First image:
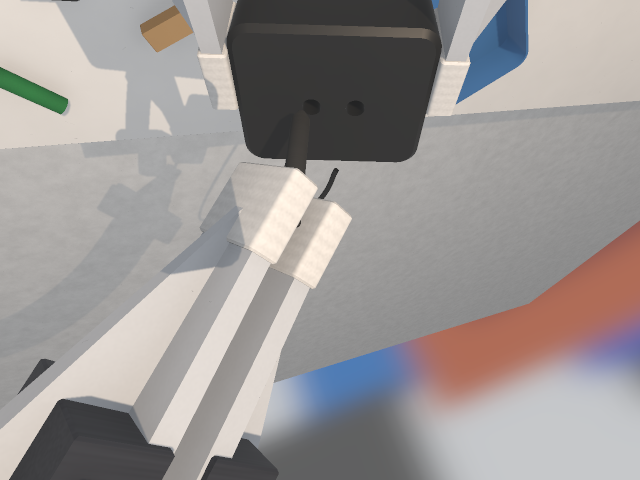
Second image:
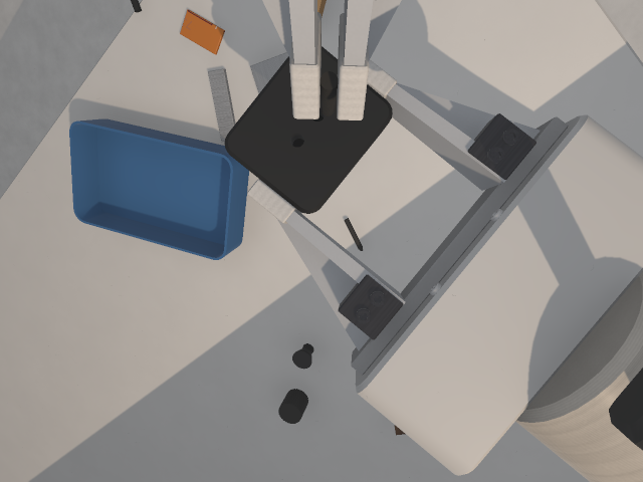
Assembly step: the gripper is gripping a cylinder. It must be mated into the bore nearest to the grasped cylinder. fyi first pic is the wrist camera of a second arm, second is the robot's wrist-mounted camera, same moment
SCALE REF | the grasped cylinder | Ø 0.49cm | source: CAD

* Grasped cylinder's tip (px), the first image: (301, 113)
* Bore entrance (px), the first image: (311, 107)
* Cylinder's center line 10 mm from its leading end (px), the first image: (298, 139)
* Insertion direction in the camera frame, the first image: [0.02, -0.82, 0.57]
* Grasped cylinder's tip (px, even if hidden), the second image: (327, 110)
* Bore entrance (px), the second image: (317, 114)
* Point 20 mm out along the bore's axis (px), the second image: (316, 101)
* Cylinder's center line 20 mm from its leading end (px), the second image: (328, 95)
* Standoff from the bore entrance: 6.1 mm
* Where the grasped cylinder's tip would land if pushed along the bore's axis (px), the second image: (327, 114)
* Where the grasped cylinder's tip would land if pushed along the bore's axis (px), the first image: (302, 98)

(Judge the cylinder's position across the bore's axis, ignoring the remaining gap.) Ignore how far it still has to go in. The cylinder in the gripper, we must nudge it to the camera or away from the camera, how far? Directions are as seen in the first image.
Away from the camera, 2.7 mm.

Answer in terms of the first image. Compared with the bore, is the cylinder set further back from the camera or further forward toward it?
Further forward

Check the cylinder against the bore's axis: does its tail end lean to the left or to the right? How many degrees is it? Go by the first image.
1° left

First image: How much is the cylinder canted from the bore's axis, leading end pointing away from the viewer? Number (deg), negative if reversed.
0

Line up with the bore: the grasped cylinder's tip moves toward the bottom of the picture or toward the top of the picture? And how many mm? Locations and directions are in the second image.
0.0 mm
